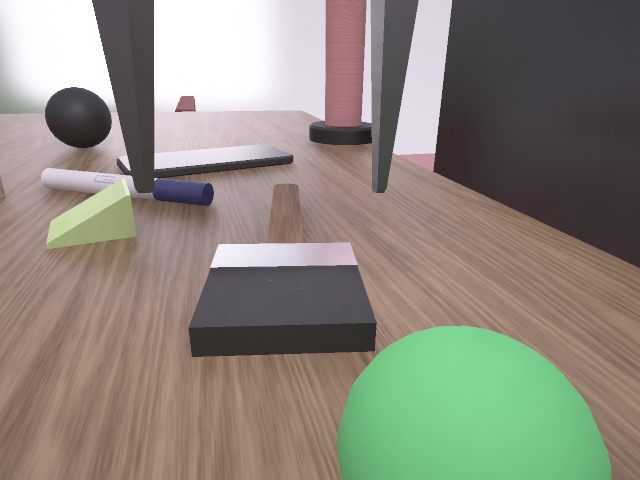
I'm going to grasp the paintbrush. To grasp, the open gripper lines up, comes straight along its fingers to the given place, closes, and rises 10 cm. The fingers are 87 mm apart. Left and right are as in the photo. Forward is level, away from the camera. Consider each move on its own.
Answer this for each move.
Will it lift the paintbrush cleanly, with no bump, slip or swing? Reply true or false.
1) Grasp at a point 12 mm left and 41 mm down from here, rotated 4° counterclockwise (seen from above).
false
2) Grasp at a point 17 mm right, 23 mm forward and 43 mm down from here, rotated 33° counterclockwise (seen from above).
false
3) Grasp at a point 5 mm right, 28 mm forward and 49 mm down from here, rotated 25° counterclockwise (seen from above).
false
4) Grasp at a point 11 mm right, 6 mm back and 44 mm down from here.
true
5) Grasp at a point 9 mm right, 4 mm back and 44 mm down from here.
true
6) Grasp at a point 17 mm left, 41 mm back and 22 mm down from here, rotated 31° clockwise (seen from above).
false
